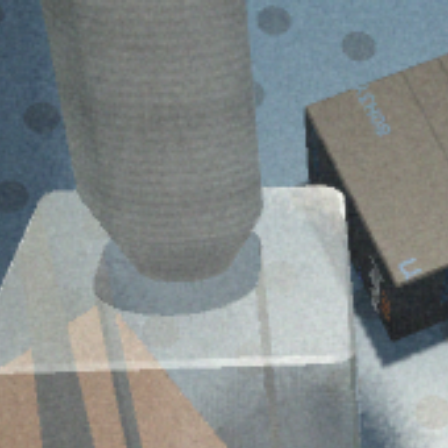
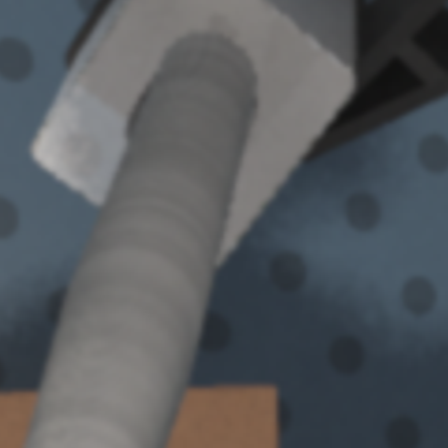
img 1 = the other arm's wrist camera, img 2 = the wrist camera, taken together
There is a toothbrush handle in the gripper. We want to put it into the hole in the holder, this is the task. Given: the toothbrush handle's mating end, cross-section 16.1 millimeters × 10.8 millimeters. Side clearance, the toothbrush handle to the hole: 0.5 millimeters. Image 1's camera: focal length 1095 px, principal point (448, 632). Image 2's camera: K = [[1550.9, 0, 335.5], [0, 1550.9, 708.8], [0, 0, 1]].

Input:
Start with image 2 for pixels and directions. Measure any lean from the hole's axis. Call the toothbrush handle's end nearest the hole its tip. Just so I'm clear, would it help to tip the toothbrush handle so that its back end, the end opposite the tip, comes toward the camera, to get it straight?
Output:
Yes
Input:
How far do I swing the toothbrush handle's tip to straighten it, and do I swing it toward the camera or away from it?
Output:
1.8°, away from the camera
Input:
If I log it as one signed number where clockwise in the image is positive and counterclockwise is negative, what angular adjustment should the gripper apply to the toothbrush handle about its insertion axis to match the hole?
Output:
22.8°
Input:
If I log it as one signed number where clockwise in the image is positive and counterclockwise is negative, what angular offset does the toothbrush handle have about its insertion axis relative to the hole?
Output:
-22.8°
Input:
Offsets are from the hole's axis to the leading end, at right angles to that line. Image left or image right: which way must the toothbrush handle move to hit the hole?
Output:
Image left
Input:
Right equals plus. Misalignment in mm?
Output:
1.0 mm
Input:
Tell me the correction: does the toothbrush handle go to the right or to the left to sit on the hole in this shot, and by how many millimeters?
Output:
To the left, 1.0 millimeters
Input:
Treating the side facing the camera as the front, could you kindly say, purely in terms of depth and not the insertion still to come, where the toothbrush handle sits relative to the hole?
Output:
In front of it
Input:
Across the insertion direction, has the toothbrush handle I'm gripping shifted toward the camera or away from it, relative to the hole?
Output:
It has shifted toward the camera.
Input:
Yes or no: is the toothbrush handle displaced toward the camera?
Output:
Yes
